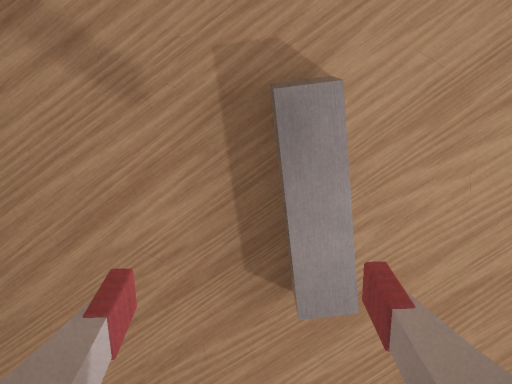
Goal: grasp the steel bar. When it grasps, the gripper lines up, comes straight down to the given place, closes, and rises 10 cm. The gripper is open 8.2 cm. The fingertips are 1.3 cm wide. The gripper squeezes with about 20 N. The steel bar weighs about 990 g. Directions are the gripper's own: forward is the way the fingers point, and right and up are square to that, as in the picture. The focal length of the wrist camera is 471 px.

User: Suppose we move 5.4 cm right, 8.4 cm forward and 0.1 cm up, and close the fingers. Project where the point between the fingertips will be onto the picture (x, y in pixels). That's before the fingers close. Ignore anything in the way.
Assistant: (348, 204)

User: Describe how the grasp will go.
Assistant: It's held firmly, and lifts cleanly.

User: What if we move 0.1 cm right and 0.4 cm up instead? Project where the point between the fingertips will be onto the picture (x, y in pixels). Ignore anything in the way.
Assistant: (251, 274)

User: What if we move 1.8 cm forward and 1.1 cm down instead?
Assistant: (249, 289)
